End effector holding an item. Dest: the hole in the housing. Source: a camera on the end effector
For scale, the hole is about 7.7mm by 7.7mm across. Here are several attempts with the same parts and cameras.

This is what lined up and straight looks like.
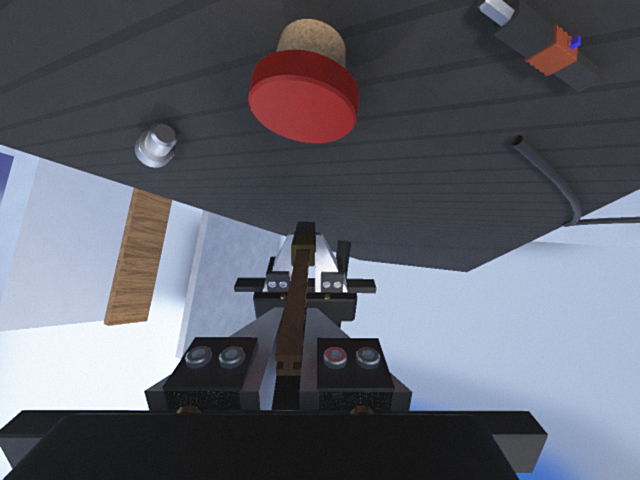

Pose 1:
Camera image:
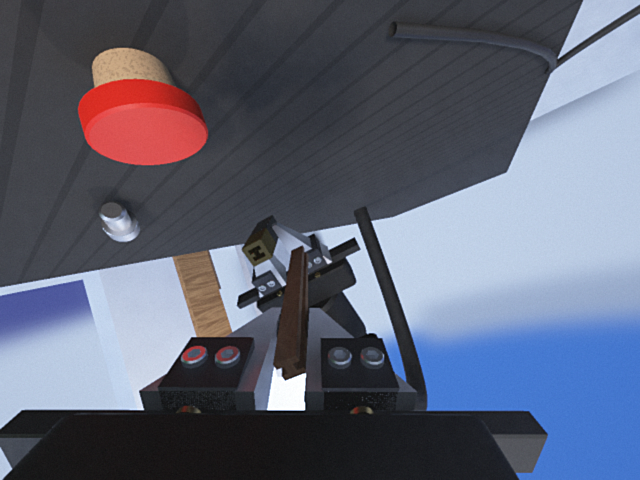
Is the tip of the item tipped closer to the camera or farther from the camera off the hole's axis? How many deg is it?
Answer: 0°
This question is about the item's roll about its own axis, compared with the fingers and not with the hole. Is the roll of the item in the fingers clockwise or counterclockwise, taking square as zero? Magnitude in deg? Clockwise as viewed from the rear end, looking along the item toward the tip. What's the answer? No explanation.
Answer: counterclockwise, 26°
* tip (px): [299, 252]
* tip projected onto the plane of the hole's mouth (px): [300, 249]

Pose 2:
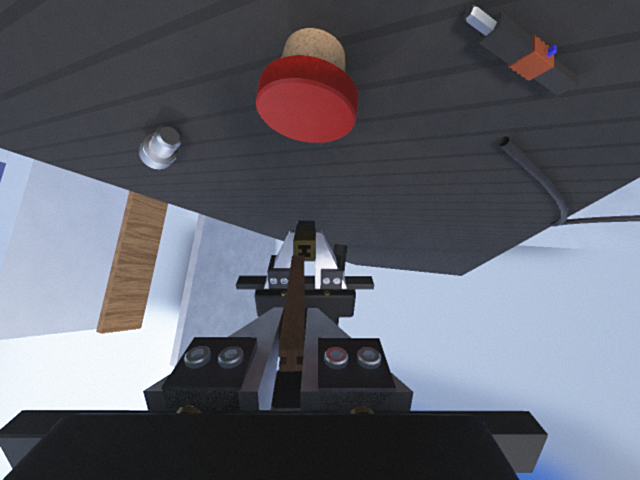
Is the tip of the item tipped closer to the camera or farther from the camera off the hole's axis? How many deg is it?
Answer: farther, 2°
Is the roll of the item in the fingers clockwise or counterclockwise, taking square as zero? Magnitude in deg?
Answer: 0°
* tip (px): [298, 261]
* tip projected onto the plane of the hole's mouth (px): [298, 256]
